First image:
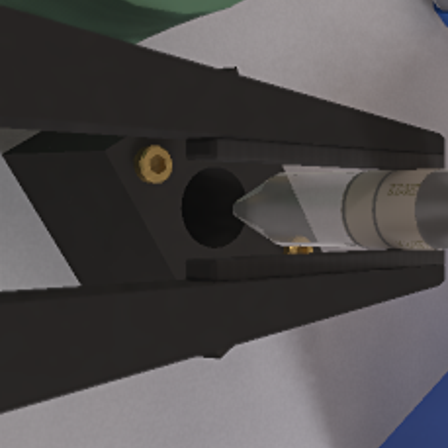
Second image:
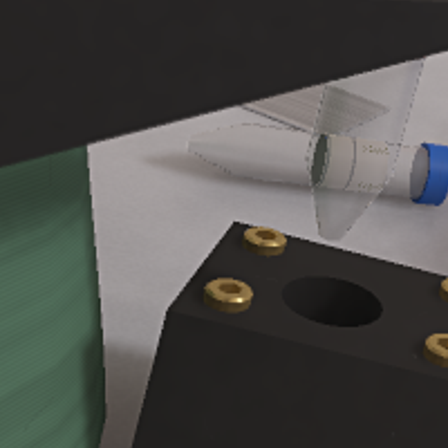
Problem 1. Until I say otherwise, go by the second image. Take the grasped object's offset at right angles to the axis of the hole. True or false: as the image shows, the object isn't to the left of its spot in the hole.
False

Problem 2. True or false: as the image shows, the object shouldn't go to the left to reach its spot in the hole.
True

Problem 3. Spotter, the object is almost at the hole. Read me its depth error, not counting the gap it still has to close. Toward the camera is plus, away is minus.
+3.6 mm

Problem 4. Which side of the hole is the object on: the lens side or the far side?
the lens side

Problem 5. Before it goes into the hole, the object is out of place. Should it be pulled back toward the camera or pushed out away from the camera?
Pushed out
